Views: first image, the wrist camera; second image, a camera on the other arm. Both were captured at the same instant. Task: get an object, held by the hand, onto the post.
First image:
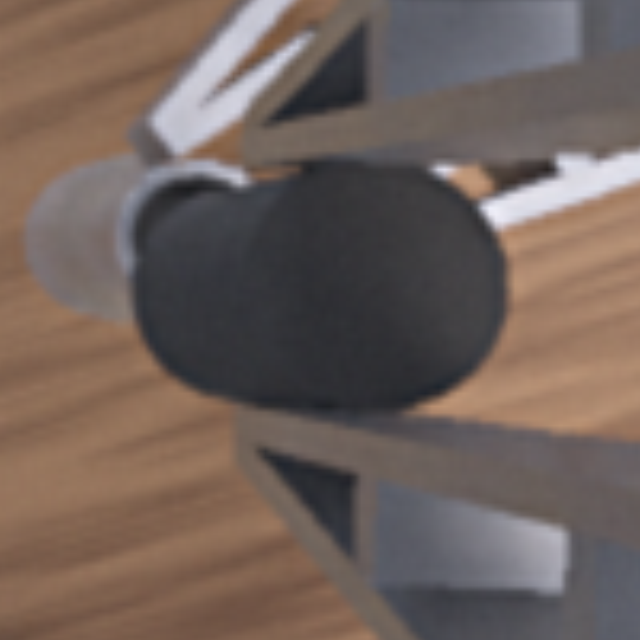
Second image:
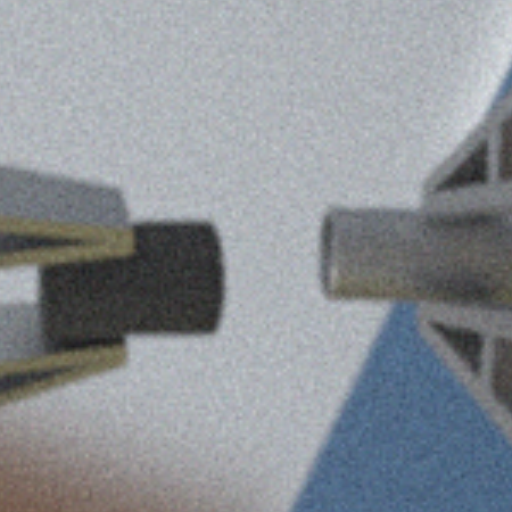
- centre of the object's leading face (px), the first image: (241, 294)
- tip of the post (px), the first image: (199, 236)
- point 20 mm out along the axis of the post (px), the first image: (257, 234)
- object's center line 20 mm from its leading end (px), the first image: (373, 285)
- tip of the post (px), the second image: (326, 253)
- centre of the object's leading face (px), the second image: (211, 277)
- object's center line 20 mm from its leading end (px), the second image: (44, 280)
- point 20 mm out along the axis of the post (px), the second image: (150, 247)
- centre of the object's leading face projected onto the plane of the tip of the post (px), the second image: (322, 281)
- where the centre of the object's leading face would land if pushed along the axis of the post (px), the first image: (205, 291)
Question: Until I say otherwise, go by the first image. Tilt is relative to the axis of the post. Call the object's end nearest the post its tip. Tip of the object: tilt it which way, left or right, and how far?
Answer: 9° to the right
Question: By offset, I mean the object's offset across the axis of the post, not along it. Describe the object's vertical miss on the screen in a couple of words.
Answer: Too far down
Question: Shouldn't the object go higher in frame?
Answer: Yes
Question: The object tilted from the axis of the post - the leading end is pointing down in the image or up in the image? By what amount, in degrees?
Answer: down, 3°
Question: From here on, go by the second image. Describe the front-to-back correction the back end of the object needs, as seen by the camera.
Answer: Leaning away from the camera
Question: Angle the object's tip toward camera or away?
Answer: toward
